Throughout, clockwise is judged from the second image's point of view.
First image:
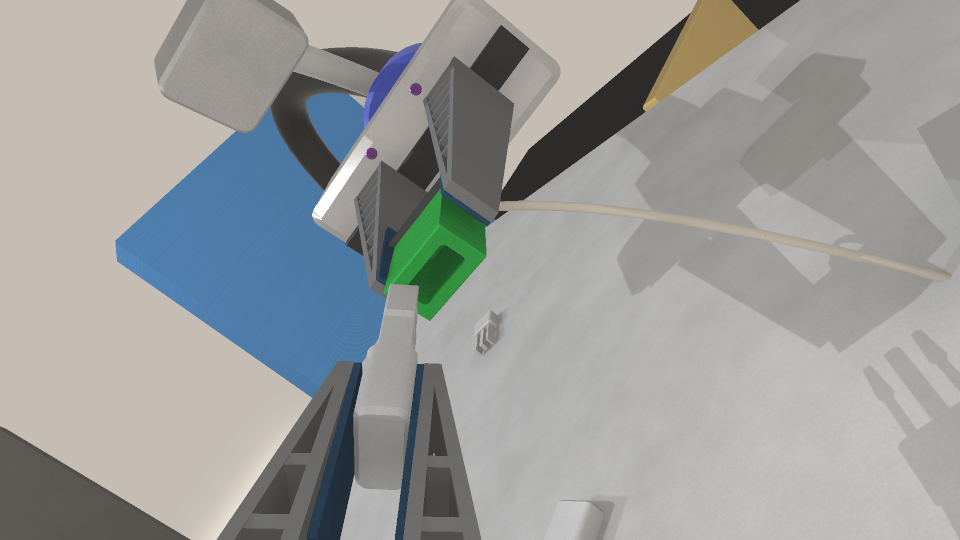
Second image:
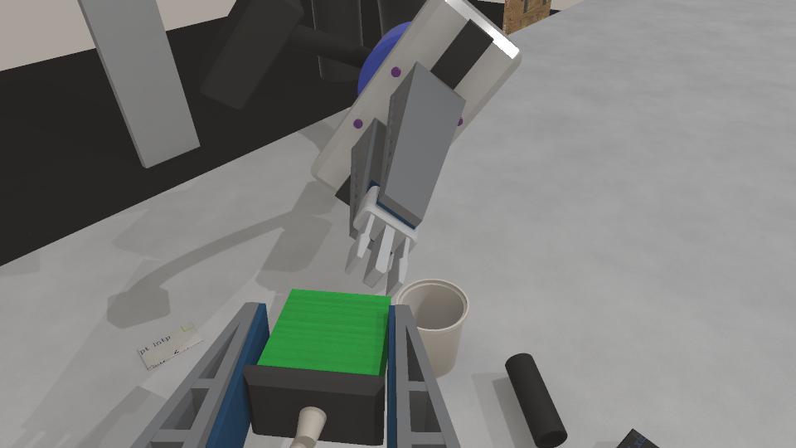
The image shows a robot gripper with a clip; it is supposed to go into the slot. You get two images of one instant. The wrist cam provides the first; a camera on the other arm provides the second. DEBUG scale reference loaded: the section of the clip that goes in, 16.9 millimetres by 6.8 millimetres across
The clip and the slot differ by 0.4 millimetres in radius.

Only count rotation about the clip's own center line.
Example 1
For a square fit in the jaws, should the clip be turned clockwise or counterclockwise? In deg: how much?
clockwise, 3 degrees
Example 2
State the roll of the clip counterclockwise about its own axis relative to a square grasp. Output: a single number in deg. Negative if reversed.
3
